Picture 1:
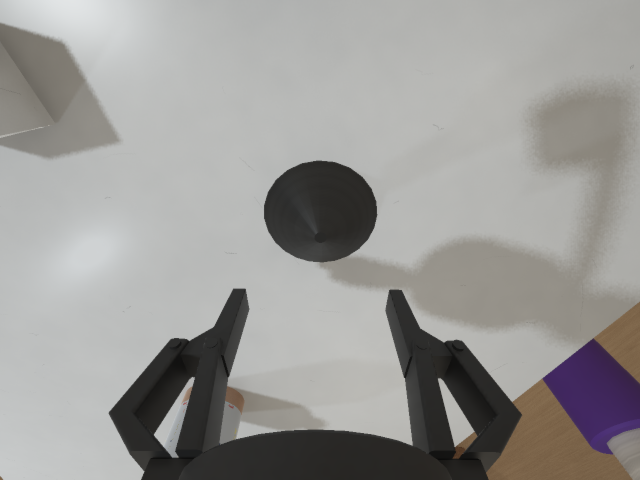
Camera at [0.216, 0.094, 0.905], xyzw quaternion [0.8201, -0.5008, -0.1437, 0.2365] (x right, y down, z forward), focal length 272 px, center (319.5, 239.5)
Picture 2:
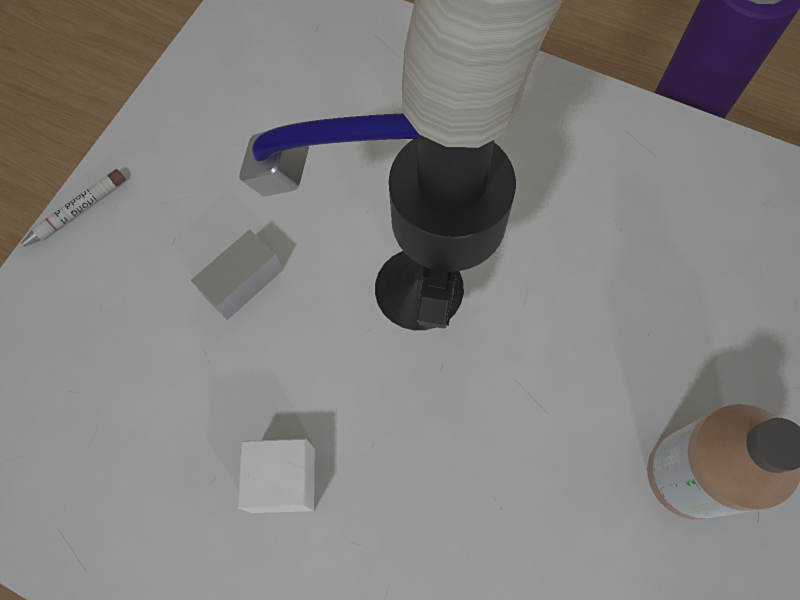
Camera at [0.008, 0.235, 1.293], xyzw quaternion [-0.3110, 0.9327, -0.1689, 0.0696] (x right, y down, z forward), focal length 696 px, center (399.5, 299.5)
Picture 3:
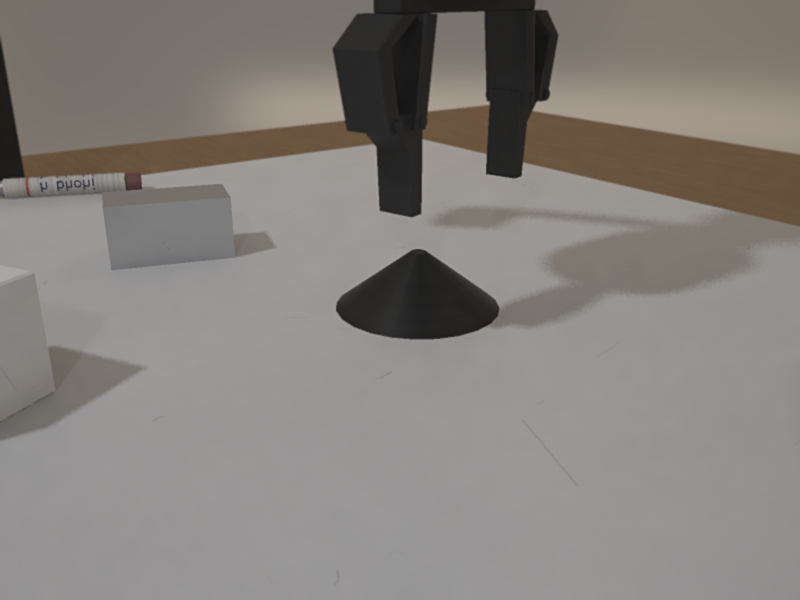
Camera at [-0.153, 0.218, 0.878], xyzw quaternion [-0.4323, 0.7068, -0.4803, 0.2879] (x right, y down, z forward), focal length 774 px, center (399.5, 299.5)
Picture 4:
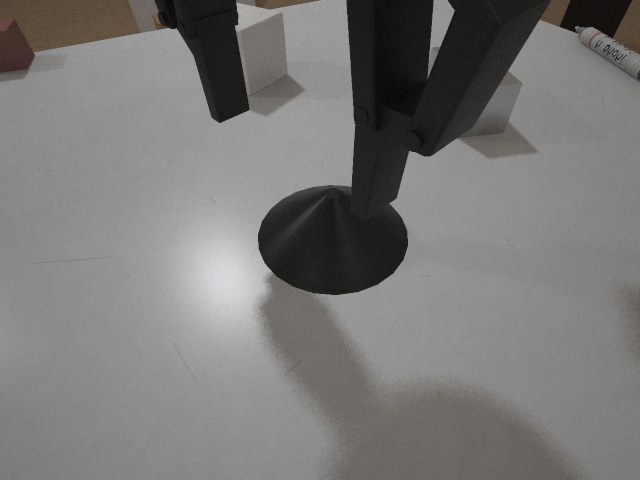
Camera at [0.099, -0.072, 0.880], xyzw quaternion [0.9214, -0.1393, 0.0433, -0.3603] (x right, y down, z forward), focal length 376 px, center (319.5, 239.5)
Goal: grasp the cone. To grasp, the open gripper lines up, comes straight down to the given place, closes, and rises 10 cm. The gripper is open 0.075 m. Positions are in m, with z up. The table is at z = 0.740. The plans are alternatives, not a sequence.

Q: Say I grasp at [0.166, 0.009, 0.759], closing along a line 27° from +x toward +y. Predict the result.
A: The fingers miss it, and close on air.

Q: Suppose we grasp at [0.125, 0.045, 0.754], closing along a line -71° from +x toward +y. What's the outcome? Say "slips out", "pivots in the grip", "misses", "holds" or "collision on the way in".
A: slips out
